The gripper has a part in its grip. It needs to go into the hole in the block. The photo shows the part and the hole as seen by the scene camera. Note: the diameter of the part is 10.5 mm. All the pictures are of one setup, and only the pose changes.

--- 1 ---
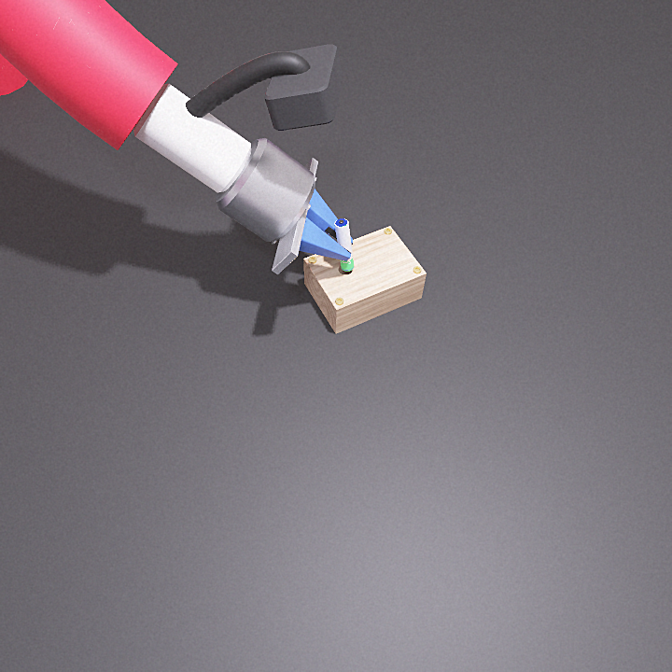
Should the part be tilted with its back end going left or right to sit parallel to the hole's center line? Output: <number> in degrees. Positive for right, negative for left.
8
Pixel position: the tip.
(347, 267)
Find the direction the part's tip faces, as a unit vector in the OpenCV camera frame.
[0.12, 0.69, 0.71]

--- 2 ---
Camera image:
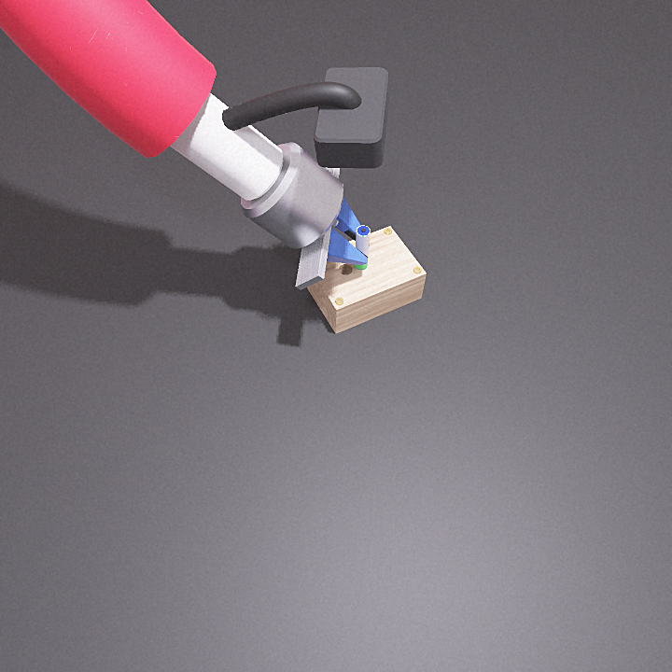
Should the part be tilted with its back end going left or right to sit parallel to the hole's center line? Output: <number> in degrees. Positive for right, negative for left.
0
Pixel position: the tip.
(361, 265)
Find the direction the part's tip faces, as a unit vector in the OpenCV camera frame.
[0.00, 0.50, 0.87]

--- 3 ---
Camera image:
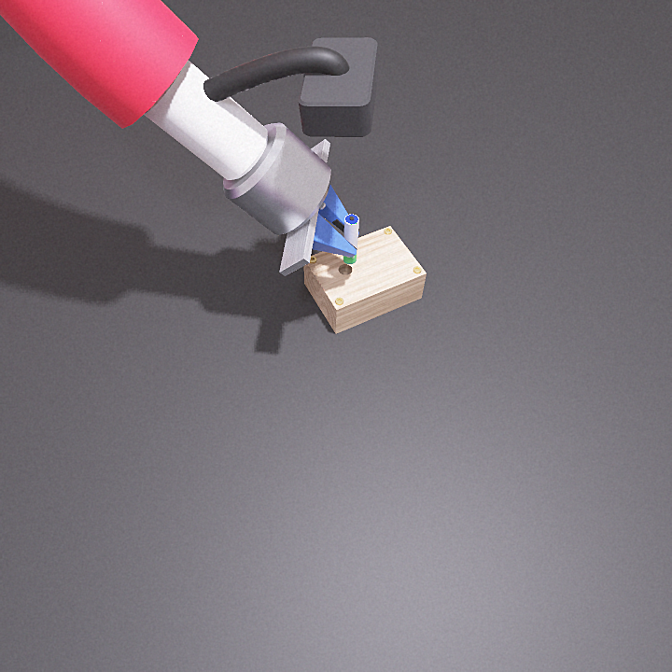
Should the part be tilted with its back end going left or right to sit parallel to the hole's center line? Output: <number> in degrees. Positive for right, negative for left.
0
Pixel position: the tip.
(349, 259)
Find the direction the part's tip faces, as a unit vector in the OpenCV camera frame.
[-0.02, 0.56, 0.83]

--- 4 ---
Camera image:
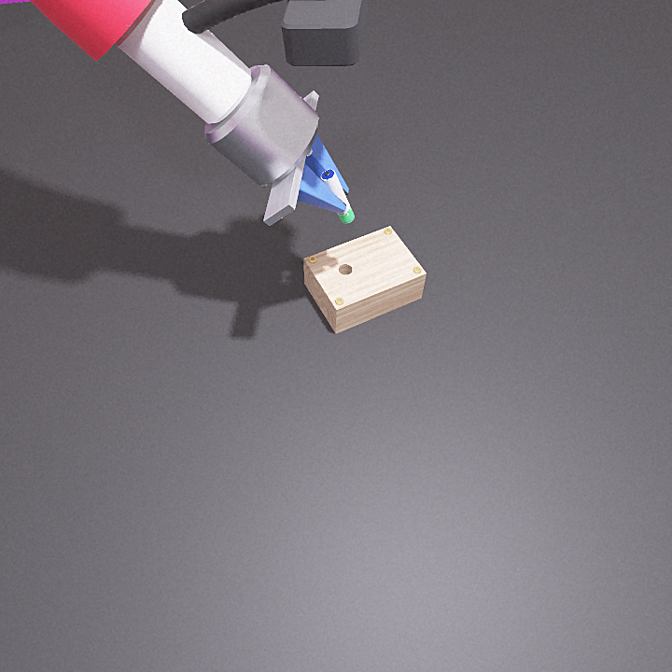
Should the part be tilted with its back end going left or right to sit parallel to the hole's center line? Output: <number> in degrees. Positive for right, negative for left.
20
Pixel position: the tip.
(347, 218)
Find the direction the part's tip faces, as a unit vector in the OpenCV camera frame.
[0.33, 0.55, 0.77]
